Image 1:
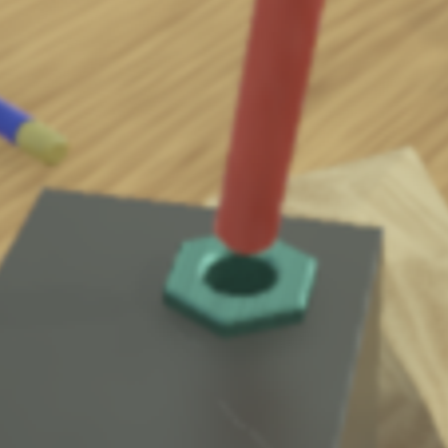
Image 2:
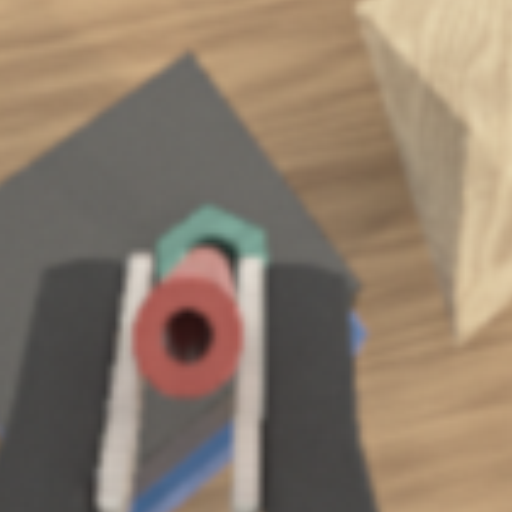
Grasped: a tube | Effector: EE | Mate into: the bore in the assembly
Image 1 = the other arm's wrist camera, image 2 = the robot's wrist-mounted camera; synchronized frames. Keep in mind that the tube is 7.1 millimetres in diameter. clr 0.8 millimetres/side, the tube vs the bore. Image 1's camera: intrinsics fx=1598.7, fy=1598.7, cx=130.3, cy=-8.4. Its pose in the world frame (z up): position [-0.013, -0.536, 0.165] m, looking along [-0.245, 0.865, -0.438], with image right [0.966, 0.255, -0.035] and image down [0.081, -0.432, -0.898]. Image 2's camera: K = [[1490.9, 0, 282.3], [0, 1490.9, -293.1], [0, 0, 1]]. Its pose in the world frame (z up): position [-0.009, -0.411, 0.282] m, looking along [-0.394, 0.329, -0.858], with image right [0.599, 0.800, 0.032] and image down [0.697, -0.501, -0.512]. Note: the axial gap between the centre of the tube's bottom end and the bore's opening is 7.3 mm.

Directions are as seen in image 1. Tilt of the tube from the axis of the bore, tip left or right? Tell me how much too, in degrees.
8° left
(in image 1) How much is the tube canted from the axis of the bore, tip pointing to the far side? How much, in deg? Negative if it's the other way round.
+8
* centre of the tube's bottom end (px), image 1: x=245, y=231
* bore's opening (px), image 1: x=240, y=271
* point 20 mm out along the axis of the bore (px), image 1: x=239, y=121
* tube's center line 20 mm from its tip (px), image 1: x=272, y=90
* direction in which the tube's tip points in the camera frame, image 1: [-0.10, 0.82, 0.57]
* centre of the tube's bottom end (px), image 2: x=203, y=275
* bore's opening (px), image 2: x=212, y=268
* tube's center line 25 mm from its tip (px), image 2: x=201, y=281
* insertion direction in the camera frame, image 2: [-0.03, 0.51, 0.86]
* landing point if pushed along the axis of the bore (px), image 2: x=204, y=284
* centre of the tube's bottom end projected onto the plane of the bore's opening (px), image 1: x=245, y=284
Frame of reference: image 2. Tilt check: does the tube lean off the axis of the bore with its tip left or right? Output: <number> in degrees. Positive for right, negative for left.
-1
